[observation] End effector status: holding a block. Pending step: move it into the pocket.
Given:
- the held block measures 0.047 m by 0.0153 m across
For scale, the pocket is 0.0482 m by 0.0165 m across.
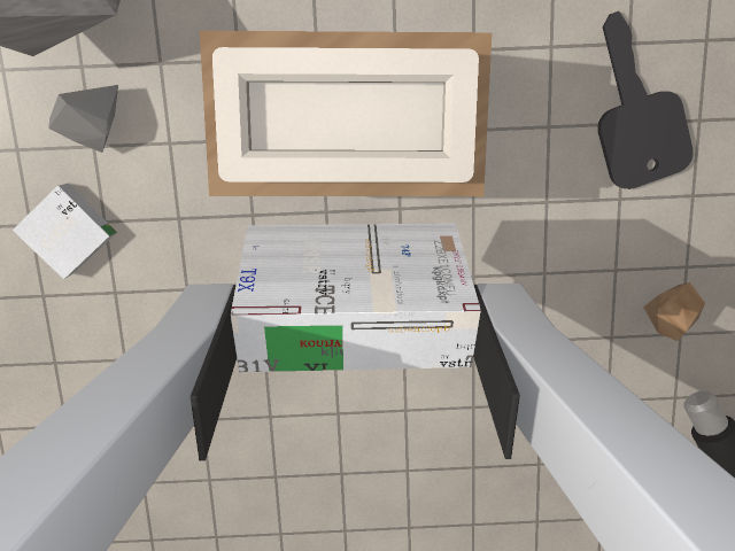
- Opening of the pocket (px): [346, 116]
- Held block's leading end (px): [352, 251]
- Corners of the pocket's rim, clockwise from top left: [244, 80], [446, 81], [444, 151], [247, 151]
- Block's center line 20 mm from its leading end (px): [355, 307]
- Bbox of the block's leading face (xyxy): [247, 223, 455, 279]
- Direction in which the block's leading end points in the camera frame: [-0.05, -0.61, 0.79]
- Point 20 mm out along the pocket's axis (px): [345, 117]
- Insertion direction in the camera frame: [-0.02, -0.25, 0.97]
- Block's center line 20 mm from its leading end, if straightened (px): [352, 272]
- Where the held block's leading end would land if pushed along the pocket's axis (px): [352, 240]
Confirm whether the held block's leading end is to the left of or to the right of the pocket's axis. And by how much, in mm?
1 mm right
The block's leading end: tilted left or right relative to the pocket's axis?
Left
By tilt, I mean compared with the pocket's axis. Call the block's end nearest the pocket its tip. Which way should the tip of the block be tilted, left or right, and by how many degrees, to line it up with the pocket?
Right, 2 degrees
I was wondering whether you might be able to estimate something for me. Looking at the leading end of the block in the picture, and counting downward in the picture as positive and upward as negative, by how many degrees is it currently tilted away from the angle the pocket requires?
-23°
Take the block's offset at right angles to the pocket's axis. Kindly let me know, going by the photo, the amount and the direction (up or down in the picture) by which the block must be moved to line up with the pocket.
Up, 30 mm
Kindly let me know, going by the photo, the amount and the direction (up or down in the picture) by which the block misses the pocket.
Down, 30 mm
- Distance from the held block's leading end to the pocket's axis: 30 mm
